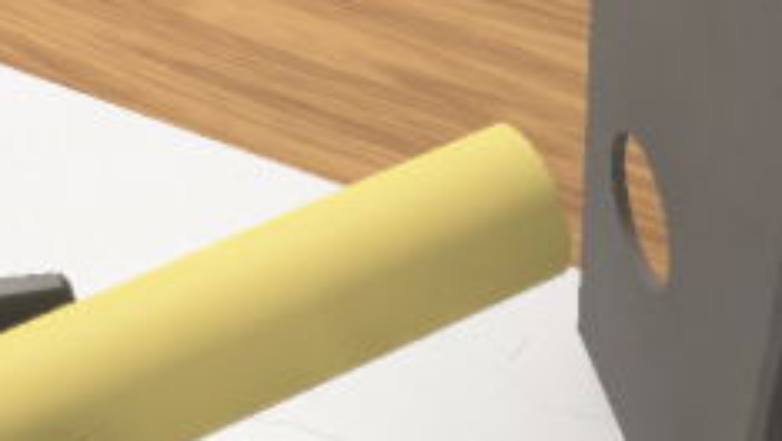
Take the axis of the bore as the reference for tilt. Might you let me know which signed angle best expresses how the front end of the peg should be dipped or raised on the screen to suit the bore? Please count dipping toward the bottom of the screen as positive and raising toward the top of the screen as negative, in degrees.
+10.1°

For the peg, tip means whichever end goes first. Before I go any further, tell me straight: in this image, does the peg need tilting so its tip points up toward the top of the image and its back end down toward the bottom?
No

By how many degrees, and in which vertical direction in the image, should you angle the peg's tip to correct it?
10.1° down

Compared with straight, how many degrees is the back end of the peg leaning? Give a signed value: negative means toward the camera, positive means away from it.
-9.2°

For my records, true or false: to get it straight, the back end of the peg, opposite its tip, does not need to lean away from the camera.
False

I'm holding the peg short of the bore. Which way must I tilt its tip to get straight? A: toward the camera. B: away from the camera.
A

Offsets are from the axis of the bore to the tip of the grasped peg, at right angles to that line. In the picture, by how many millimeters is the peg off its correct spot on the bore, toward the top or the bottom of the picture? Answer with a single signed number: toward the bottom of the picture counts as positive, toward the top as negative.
-6.3 mm

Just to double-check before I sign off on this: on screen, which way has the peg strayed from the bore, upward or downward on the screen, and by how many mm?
Upward, 6.3 mm

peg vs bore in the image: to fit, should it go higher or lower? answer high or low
low
